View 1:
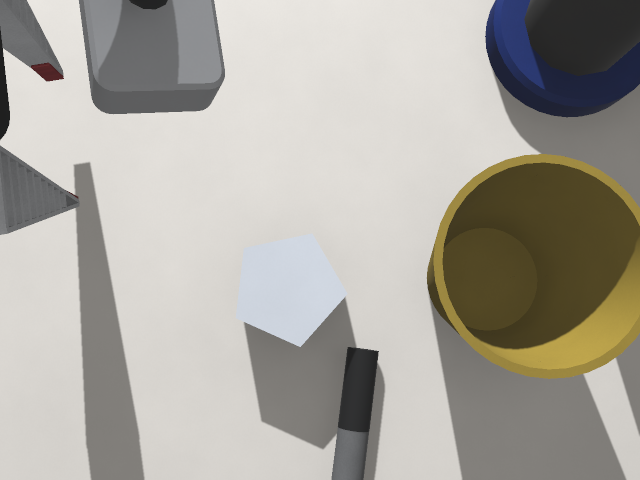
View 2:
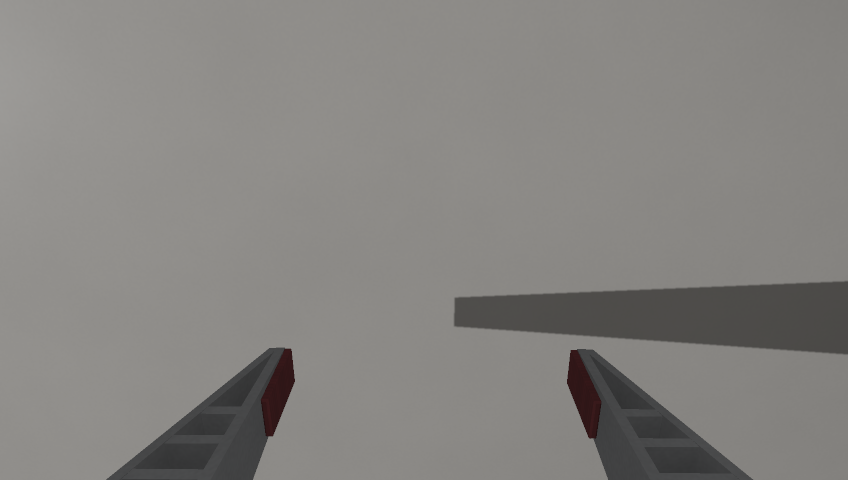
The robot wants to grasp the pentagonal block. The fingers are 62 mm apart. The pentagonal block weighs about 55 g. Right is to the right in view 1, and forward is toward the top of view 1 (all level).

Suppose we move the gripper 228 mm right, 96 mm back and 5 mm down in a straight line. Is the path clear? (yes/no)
no
